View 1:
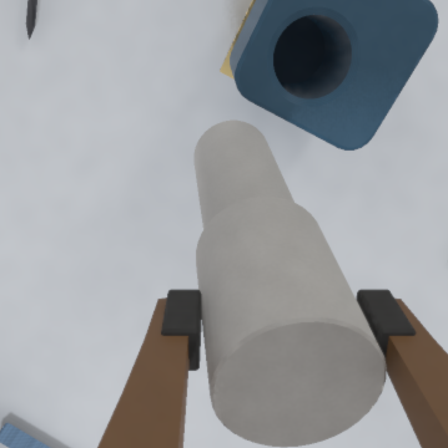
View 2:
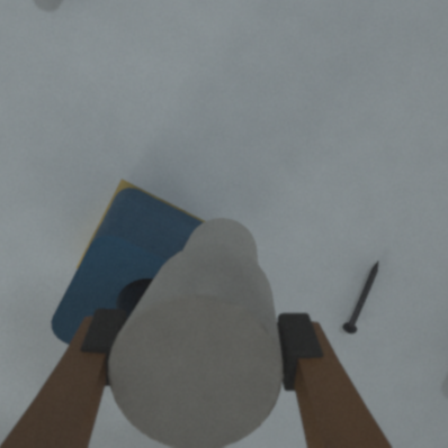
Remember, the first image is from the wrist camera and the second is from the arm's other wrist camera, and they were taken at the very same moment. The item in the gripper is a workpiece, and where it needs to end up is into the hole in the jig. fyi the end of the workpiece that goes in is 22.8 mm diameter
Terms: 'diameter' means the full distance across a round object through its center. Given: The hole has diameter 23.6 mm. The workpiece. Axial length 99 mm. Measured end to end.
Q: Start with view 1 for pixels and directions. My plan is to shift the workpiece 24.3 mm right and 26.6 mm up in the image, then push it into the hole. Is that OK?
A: Not yet. Tilt the workpiece's back end 4.8° left and 8.8° up in the image, pivoting on its leading end. Then make that move, and push it straight in.
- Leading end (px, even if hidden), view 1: (231, 155)
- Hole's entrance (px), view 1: (313, 58)
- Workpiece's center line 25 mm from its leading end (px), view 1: (241, 190)
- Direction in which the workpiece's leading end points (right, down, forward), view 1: [-0.08, -0.56, 0.82]
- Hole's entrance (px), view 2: (148, 310)
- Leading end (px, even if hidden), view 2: (221, 251)
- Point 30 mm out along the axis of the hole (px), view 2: (139, 353)
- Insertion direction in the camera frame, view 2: [0.16, -0.17, 0.97]
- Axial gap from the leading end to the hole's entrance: 9.4 mm
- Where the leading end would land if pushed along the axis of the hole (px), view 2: (220, 242)
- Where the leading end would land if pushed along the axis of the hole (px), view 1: (230, 148)
